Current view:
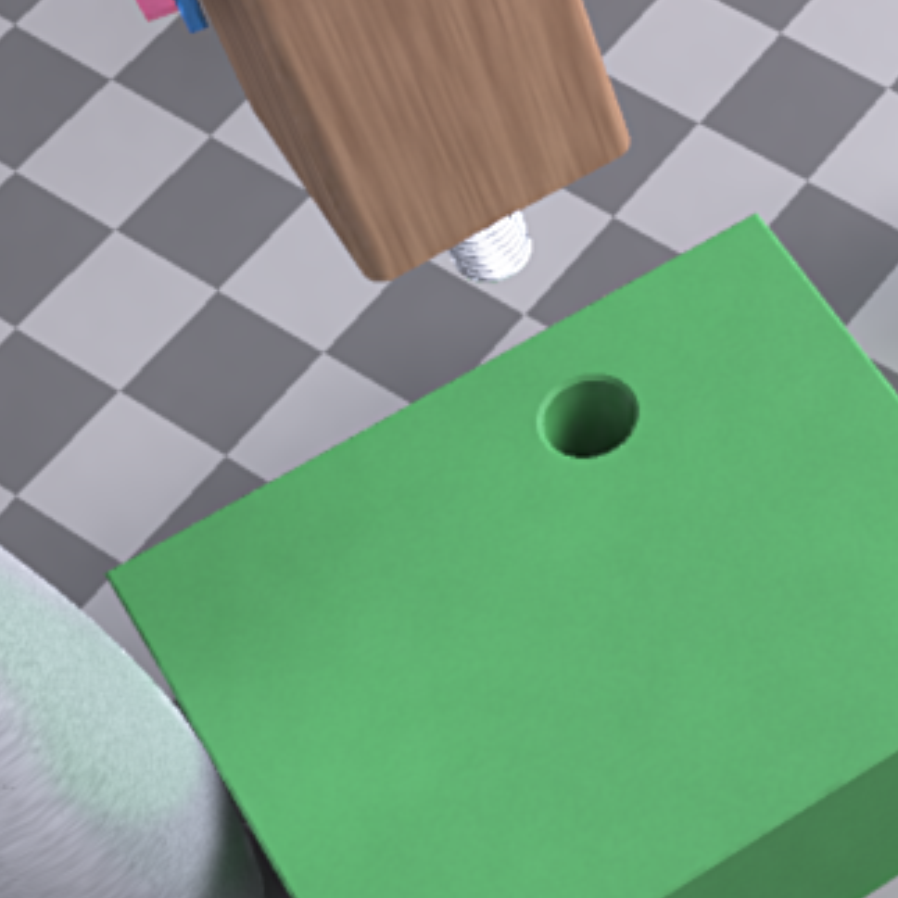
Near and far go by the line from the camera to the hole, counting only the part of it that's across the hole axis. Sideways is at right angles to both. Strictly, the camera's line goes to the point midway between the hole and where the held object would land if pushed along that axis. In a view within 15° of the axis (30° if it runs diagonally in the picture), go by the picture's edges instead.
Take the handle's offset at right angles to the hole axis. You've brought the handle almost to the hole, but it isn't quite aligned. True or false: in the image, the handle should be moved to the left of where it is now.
False
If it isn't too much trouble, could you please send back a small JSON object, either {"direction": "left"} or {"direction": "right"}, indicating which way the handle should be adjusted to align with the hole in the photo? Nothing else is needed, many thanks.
{"direction": "right"}
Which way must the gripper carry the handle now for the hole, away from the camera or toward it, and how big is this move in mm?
Toward the camera, 11 mm.
